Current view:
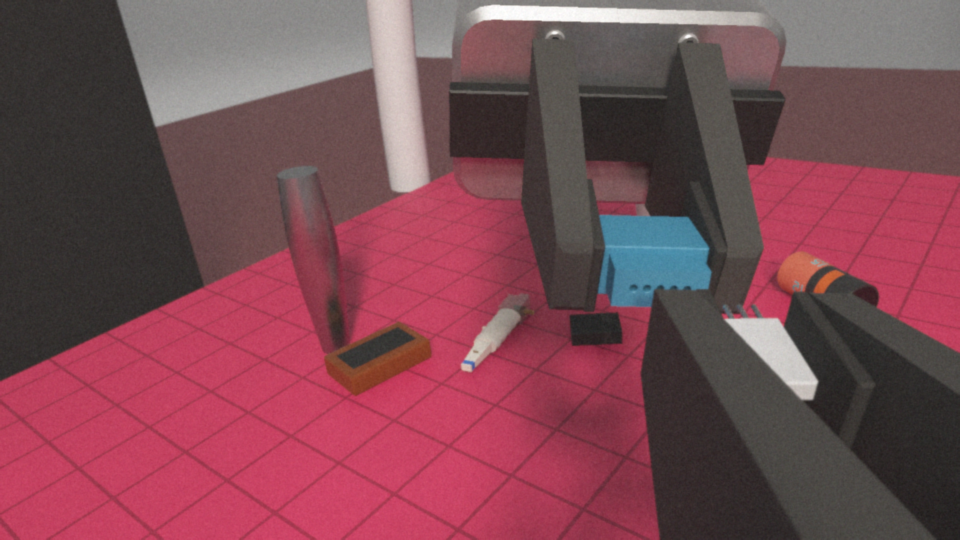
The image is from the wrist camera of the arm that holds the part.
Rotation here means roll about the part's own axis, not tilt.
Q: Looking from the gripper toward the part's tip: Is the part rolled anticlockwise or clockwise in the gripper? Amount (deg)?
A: 2.5° anticlockwise
